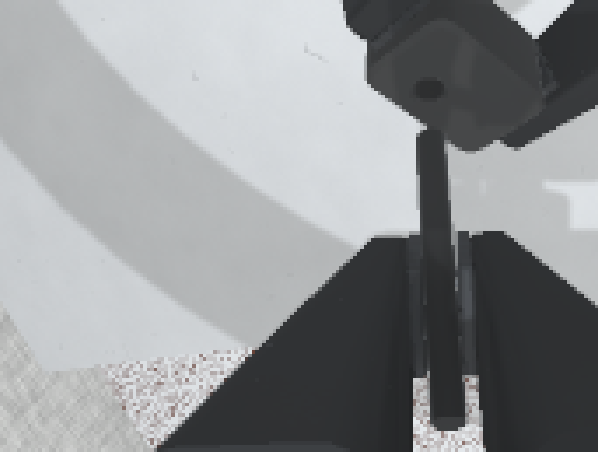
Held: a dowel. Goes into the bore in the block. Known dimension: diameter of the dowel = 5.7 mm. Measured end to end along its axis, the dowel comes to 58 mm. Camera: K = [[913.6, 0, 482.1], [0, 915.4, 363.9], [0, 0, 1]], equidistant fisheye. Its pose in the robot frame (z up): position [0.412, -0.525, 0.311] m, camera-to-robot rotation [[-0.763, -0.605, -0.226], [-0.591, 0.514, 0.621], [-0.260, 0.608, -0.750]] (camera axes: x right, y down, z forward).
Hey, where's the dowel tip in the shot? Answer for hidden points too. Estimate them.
(430, 138)

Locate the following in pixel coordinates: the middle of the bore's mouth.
(429, 91)

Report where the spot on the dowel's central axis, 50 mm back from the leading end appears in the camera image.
(445, 377)

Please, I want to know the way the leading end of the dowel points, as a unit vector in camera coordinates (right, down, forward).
[-0.08, -0.88, 0.47]

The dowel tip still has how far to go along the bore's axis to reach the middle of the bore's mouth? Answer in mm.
13 mm

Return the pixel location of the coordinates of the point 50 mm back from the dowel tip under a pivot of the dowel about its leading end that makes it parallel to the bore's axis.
(439, 371)

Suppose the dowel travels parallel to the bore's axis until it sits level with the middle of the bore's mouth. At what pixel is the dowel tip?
(428, 91)

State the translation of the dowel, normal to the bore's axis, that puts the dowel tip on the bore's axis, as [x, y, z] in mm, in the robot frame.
[-0.1, 0.1, -0.1]

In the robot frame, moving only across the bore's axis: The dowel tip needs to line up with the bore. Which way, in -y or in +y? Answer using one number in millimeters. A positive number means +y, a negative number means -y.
0

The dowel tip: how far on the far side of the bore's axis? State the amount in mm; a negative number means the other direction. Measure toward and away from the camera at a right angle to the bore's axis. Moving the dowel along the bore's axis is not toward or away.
0

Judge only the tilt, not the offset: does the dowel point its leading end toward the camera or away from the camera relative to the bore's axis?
toward

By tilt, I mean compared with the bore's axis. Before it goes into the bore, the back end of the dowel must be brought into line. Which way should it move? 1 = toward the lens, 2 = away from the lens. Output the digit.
1

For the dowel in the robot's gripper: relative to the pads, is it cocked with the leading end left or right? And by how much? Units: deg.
left, 1°

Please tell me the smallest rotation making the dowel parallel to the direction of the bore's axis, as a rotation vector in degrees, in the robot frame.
[1, 2, 0]

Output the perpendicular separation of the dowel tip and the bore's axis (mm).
0 mm
